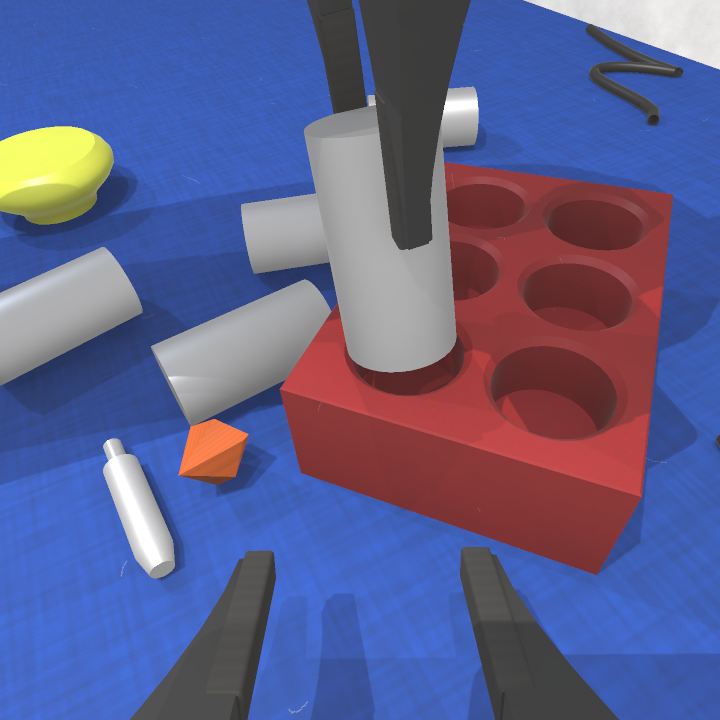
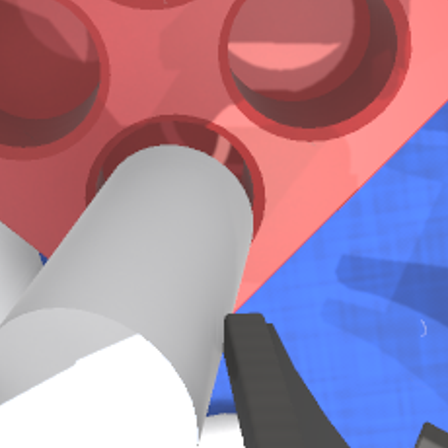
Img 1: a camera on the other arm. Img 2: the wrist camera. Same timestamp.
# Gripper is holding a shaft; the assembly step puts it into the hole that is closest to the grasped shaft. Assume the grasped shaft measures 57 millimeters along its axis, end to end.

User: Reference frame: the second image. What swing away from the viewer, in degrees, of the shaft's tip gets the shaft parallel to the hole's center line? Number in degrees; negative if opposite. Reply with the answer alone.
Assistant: 1
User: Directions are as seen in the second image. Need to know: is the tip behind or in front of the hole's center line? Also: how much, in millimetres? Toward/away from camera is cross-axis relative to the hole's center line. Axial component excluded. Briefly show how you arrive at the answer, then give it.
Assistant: The second image: tip at [175, 217], hole at [174, 200]
The first image: tip at [401, 340], hole at [407, 347]
Let g be the gap along the axis, d the offset away from the second image's camera, and s the offset to the right in the second image
s ≈ 0.0 mm
In the second image it looks 3.3 mm out along the axis: 0.4 g + 0.92 d = 3.3
In the first image it looks 2.0 mm out along the axis: 0.7 g - 0.29 d - 0.65 s = 2.0
Solving: g = 3.7 mm, d = 2.0 mm
=> behind, 2.0 mm
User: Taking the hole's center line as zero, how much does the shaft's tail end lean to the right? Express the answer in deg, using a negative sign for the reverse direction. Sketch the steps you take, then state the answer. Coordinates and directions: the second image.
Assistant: Tip at [175, 217]
50 mm back along its center line: [97, 379]
If it were straight, that would be at [186, 380]
The difference has a component of 88.6 px to the left
At about 7.54 px/mm, that's 88.6 / 7.54 = 11.8 mm
Its tail end leans asin(11.8 / 50) = 14° that way, so its tip points to the right
=> -14
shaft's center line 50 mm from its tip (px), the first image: [375, 151]
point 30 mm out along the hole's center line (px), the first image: [407, 258]
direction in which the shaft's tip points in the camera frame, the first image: [0.15, 0.82, 0.55]
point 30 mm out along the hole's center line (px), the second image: [179, 276]
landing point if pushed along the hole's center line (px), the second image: [175, 209]
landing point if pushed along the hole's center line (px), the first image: [401, 349]
